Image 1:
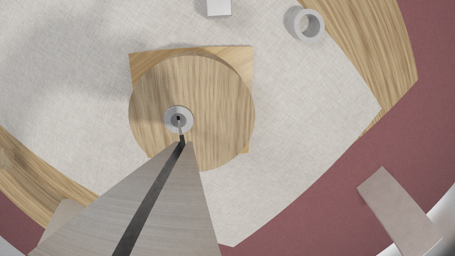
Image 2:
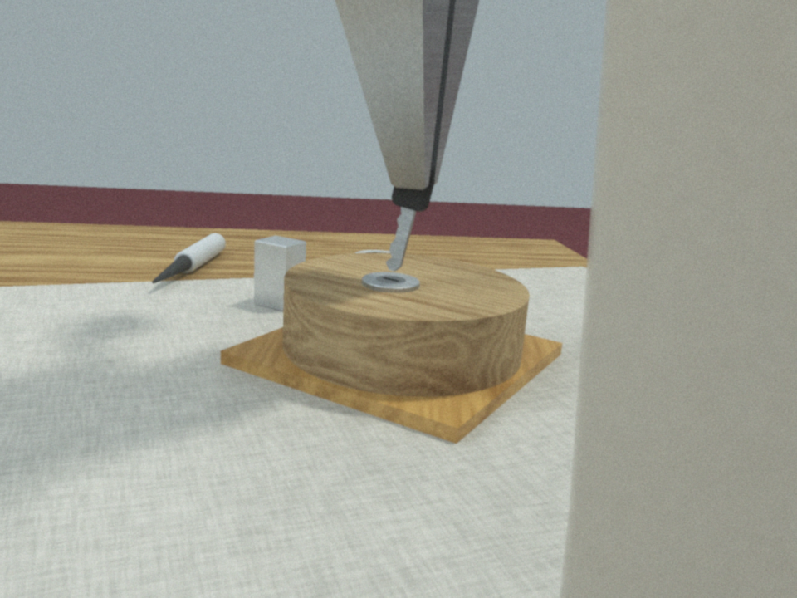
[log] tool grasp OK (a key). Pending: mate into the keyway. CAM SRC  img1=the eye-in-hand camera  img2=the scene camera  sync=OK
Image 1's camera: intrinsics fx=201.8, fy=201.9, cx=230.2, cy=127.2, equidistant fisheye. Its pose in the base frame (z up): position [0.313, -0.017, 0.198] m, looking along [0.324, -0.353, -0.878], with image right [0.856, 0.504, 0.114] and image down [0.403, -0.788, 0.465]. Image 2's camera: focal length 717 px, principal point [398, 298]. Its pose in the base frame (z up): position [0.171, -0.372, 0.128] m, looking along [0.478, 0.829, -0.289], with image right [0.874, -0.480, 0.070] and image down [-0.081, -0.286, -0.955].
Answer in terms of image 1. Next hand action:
Tilt the key's back end 12 degrees left, pivoting on its tip. Shift the key 1 mm left. Then slide it straight in.
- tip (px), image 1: [178, 122]
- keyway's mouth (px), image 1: [178, 120]
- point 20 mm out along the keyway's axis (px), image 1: [175, 131]
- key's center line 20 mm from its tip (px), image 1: [181, 135]
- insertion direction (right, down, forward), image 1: [-0.11, -0.47, 0.88]
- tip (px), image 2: [392, 270]
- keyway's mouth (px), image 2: [390, 279]
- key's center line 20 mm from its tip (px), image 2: [402, 228]
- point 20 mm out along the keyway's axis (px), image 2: [393, 236]
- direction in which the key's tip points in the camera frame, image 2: [-0.25, 0.95, 0.17]
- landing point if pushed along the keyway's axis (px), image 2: [391, 279]
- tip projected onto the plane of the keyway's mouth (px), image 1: [179, 120]
